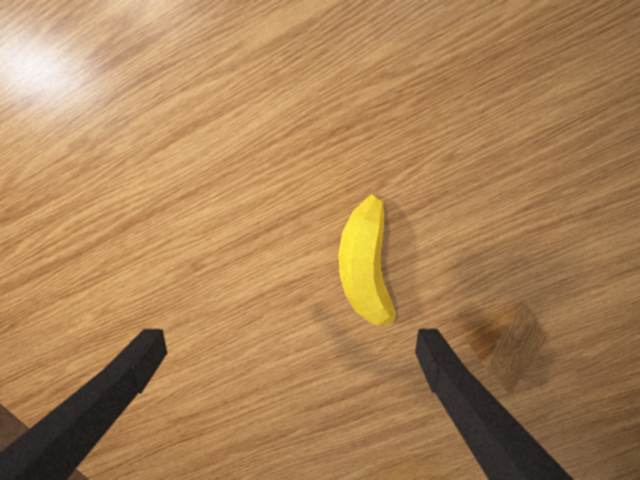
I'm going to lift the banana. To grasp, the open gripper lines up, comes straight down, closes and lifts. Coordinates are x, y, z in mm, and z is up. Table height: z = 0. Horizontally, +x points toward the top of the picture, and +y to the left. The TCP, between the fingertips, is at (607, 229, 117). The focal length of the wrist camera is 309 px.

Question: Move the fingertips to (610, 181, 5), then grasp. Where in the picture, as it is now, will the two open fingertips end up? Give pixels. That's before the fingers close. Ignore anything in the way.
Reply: (299, 237) and (436, 237)

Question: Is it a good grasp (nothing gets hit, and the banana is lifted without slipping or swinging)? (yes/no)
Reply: yes

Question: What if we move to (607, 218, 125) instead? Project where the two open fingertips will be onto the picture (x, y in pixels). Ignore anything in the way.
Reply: (184, 354) and (450, 354)

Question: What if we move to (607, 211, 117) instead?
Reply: (208, 340) and (458, 340)
